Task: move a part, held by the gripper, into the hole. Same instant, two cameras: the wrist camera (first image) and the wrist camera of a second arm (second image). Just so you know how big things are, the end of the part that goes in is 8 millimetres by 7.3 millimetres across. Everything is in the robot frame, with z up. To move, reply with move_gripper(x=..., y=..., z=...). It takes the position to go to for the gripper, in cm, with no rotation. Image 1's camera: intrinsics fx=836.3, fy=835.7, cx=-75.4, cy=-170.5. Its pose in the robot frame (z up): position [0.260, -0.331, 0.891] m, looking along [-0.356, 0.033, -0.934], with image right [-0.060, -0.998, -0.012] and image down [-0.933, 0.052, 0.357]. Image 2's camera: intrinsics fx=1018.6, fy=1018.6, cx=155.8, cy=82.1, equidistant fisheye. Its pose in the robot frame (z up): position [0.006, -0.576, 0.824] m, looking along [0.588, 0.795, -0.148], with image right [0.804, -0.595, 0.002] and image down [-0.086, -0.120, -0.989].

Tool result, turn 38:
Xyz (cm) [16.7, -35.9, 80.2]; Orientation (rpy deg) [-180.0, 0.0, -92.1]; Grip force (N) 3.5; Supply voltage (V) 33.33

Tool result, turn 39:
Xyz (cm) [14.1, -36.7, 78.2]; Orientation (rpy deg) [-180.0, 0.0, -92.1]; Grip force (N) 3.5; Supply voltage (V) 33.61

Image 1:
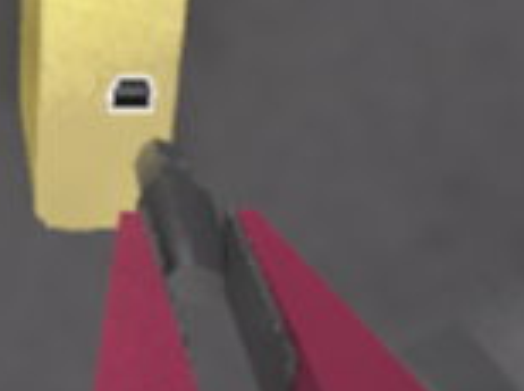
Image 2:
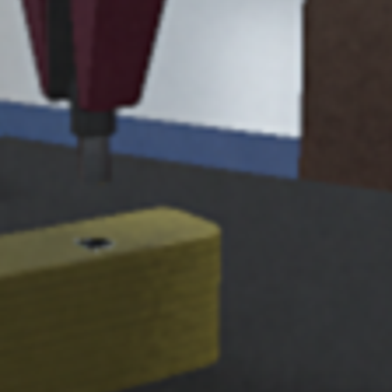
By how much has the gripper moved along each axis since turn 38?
[-2.6, -0.8, -2.0]
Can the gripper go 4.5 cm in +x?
move_gripper(x=18.6, y=-36.7, z=78.2)
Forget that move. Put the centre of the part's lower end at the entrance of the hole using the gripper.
move_gripper(x=14.2, y=-36.5, z=76.5)
